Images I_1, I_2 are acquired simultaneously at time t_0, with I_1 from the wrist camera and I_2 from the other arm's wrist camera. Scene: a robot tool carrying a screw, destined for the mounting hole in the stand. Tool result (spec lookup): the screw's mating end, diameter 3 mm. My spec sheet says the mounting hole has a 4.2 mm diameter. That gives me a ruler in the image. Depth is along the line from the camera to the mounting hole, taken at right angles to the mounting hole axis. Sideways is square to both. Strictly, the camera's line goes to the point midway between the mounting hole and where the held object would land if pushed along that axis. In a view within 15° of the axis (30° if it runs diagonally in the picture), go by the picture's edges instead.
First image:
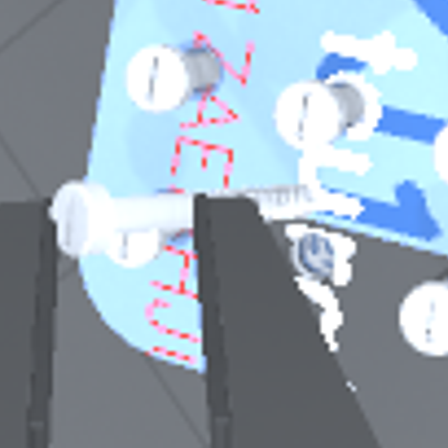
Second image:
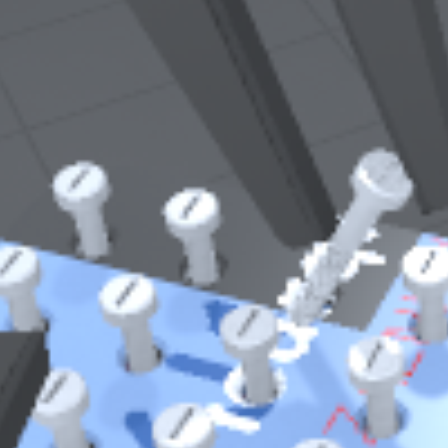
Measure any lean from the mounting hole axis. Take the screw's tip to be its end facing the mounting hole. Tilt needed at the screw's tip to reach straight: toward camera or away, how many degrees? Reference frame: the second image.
Toward, 13°

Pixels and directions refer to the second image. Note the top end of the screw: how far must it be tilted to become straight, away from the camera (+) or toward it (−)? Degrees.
13°

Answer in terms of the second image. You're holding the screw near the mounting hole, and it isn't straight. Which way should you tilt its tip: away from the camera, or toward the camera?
toward

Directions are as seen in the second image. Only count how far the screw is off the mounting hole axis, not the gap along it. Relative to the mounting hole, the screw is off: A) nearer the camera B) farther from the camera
A

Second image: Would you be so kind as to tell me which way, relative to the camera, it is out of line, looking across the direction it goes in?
Toward the camera

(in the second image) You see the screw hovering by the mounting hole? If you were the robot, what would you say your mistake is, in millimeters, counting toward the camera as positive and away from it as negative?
+5.0 mm

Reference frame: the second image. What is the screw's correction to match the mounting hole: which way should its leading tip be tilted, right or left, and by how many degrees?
Right, 24 degrees

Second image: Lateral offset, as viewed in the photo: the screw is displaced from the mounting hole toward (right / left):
Left
